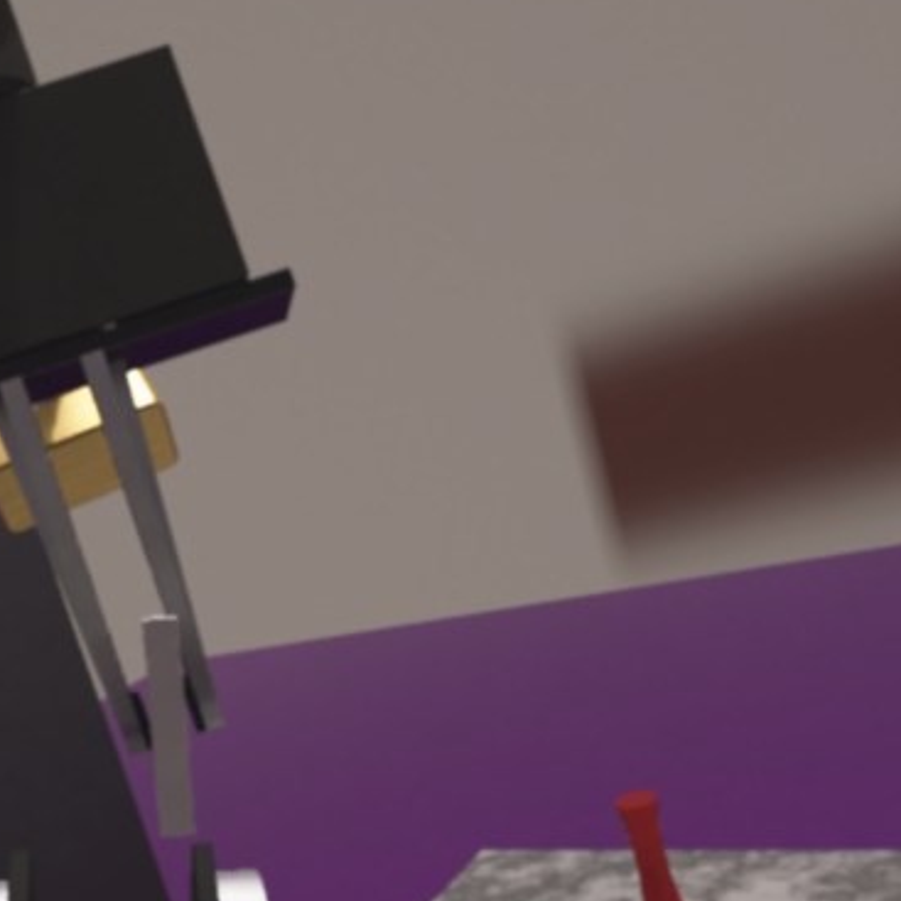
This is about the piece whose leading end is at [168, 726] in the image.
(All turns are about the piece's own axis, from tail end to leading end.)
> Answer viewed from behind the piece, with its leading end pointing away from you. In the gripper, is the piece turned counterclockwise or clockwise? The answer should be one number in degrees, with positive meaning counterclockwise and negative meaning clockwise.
14.1

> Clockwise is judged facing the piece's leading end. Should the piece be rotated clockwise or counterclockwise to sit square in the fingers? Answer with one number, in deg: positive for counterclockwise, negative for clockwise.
14.1
